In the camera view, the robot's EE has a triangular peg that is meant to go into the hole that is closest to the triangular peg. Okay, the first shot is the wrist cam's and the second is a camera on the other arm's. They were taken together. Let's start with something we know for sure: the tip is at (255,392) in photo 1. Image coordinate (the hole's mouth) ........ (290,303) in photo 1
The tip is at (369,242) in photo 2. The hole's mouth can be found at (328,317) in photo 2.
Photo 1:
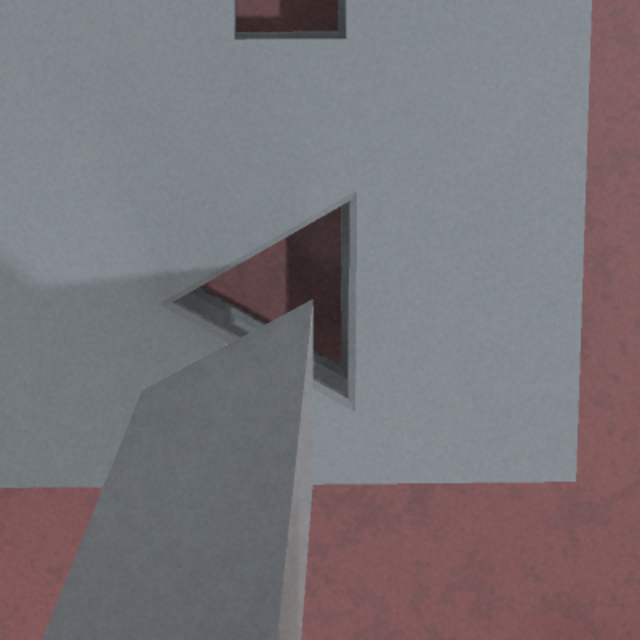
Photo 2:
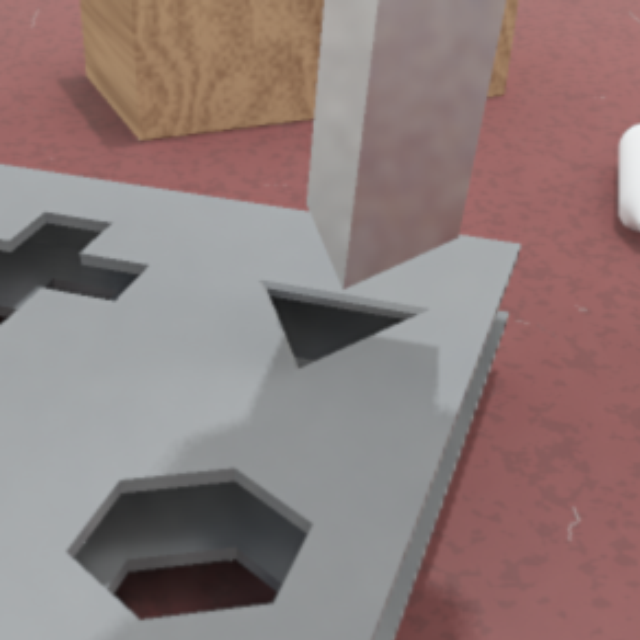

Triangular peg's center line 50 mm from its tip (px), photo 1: (218,584)
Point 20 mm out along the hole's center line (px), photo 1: (294,341)
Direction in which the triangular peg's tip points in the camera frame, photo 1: [0.05, -0.22, 0.97]
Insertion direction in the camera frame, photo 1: [-0.03, -0.15, 0.99]
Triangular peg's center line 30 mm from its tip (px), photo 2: (394,60)
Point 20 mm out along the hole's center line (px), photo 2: (334,212)
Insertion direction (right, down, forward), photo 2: [-0.01, 0.77, 0.64]
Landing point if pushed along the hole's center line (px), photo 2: (361,338)
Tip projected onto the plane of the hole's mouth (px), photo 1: (255,353)
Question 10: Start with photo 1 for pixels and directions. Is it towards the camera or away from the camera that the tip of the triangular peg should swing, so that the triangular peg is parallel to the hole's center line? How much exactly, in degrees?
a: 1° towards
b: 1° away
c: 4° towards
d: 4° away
d
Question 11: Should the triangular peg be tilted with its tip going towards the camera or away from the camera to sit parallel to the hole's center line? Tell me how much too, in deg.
Away, 4°
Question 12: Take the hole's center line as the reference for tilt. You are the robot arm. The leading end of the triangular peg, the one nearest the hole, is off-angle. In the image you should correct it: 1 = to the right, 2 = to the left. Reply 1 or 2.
2
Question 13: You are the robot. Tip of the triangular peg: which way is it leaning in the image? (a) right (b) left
a
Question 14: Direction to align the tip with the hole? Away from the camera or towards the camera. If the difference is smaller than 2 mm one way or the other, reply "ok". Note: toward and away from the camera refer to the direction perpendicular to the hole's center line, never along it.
Towards
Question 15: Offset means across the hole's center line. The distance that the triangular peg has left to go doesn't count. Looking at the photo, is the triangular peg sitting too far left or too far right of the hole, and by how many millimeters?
Too far left, 5.6 mm
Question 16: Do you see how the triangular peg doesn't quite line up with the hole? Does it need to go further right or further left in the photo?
It needs to go further right.
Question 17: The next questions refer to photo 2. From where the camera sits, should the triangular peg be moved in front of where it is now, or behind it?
behind
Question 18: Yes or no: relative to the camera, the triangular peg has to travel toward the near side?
No
